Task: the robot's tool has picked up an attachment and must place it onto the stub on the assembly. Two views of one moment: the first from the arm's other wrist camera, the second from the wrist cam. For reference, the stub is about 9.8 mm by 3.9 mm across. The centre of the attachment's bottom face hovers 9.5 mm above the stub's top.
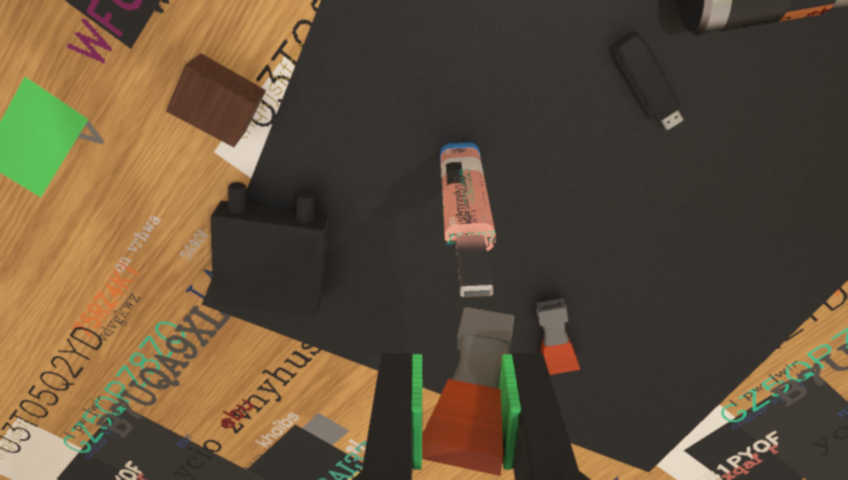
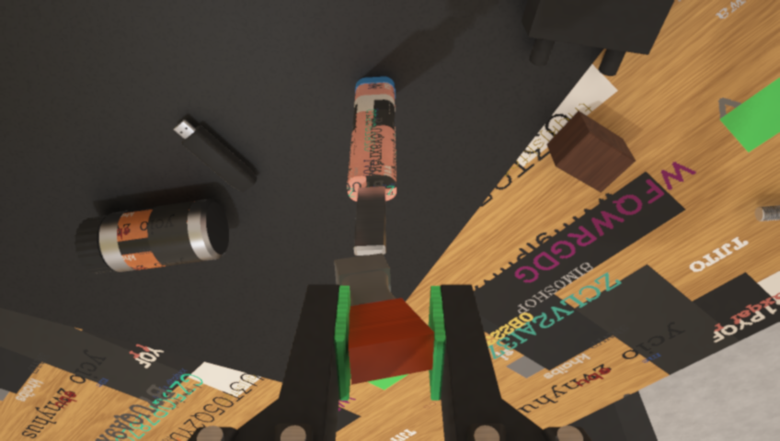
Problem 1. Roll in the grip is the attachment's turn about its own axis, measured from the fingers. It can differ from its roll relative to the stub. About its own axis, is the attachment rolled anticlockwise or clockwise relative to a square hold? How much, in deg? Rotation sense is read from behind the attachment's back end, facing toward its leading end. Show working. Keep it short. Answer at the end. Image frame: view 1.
Across its leading end, its midline runs from x=463, y=315 to x=513, y=323
Square in the fingers, that would run from x=463, y=314 to x=513, y=324
So it's rolled about 2° anticlockwise
=> Anticlockwise, 2°

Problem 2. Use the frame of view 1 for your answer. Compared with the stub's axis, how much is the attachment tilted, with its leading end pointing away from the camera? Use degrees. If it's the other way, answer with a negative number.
-13

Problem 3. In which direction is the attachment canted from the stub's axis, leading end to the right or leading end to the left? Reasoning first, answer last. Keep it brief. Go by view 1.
Leading end at x=488, y=319
30 mm back along its center line: x=469, y=412
If it were straight, that would be at x=499, y=395
The difference has a component of 32.1 px to the left
At about 4.01 px/mm, that's 32.1 / 4.01 = 8.0 mm
Its back end leans asin(8.0 / 30) = 15° that way, so its leading end points to the right
=> Right

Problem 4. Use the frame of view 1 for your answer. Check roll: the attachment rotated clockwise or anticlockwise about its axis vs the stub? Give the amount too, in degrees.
Clockwise, 3°

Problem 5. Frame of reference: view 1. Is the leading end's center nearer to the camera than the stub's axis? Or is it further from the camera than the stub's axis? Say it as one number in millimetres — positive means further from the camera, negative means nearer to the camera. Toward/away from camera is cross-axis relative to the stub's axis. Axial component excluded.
3.0

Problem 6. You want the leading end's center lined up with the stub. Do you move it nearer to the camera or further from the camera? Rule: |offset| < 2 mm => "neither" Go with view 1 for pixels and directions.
Nearer
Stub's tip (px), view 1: x=476, y=293
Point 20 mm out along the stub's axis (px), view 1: x=482, y=335
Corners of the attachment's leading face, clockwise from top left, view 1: x=463, y=306, x=514, y=314, x=512, y=332, x=463, y=324
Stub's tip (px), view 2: x=369, y=252
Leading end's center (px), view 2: x=359, y=268
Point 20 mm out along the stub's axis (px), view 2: x=367, y=301
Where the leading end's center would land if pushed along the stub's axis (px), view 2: x=360, y=246
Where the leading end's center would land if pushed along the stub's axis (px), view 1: x=485, y=300
